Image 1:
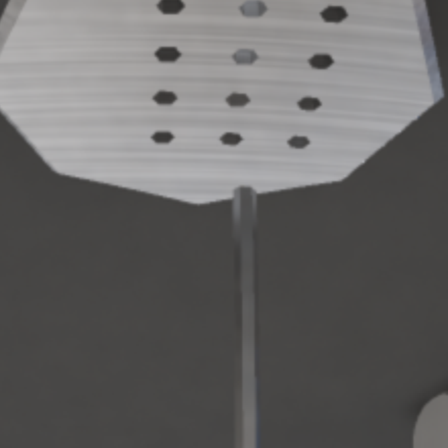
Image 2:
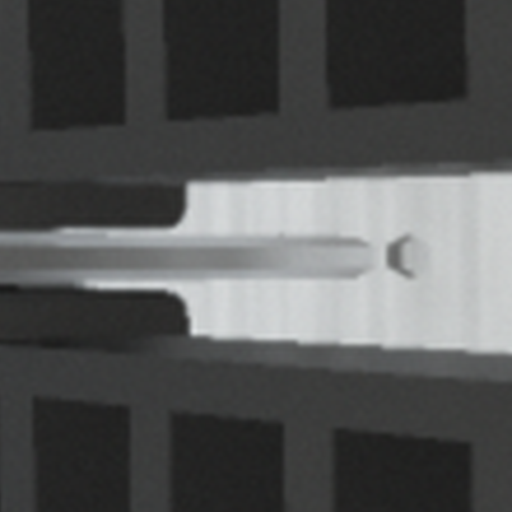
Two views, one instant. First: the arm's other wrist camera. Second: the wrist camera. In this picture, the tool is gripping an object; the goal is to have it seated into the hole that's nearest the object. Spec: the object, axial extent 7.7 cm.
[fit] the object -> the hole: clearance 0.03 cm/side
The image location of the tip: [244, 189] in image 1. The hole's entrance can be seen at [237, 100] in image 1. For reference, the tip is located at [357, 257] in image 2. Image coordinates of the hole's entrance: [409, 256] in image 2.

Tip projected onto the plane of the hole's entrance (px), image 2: [427, 255]

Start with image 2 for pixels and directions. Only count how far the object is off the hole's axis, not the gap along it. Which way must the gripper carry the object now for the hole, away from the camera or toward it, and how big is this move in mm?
Away from the camera, 1 mm.

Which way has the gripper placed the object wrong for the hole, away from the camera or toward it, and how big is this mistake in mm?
Toward the camera, 1 mm.
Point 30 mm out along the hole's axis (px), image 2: [280, 260]

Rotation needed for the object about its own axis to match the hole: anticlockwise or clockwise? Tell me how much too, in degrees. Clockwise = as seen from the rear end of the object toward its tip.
0.0°
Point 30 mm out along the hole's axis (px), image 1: [248, 272]
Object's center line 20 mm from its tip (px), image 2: [214, 257]
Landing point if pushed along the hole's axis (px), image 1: [238, 94]
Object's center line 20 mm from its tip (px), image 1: [247, 324]

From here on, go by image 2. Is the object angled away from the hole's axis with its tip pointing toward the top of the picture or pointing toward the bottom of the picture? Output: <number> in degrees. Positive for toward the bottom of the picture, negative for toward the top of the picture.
0.9
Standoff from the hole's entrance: 17 mm

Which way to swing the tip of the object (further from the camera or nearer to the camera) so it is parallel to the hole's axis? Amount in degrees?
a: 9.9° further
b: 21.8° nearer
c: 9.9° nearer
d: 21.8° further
a

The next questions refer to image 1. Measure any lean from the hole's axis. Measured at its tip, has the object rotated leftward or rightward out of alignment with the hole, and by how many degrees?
Rightward, 2.0°
